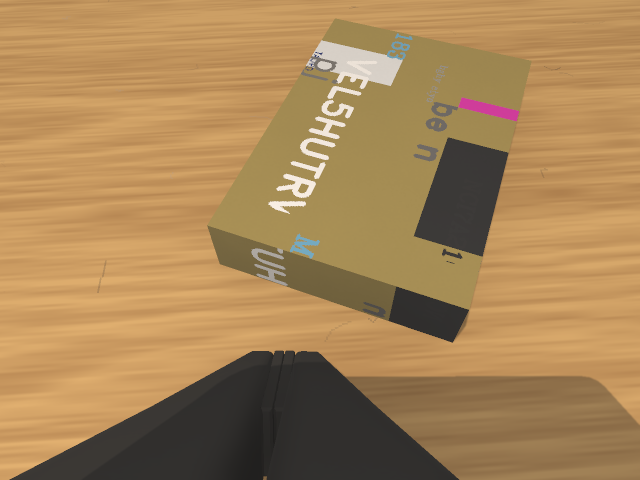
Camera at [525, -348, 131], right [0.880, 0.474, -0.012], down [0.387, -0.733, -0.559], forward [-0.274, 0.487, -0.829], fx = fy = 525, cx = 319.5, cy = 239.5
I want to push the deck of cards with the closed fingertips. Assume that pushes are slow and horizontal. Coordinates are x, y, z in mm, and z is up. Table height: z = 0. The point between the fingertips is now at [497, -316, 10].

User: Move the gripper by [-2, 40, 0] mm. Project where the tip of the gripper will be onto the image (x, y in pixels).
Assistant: [354, 247]

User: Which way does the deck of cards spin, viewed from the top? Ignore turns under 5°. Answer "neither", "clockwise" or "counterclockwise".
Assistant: neither
